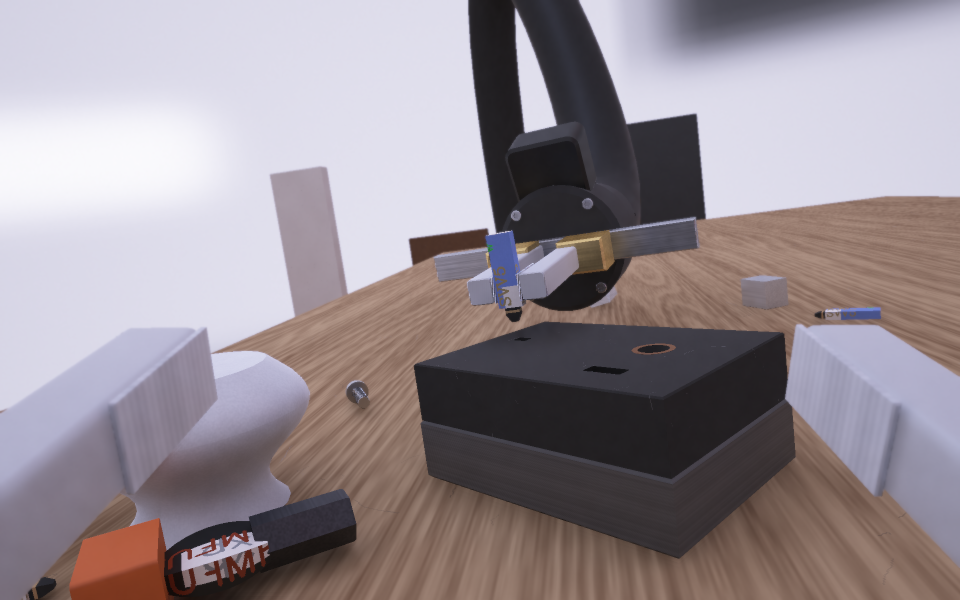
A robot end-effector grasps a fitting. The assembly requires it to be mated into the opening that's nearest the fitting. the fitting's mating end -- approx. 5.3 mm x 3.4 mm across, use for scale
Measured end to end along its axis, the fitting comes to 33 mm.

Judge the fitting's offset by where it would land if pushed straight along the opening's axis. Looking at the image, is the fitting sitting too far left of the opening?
Yes
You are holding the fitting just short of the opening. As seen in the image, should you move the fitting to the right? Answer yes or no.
Yes
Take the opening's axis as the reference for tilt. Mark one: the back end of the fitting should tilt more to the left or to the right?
right
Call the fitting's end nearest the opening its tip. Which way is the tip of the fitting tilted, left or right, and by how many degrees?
Right, 3.3 degrees
